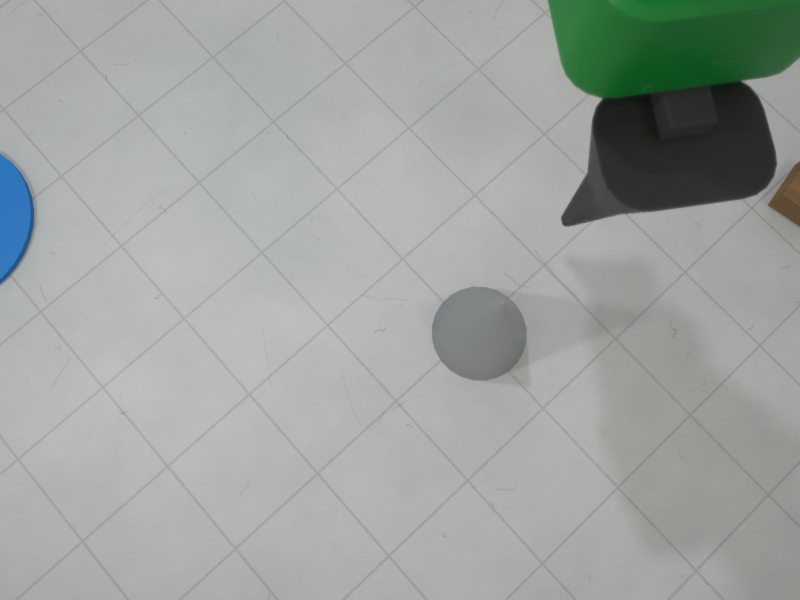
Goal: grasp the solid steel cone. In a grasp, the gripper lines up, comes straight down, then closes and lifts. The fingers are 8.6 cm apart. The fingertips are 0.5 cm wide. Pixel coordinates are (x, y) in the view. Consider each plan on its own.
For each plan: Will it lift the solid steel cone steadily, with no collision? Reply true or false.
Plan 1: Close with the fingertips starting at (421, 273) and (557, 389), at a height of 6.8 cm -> false
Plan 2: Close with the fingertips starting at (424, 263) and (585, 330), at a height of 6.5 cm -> false
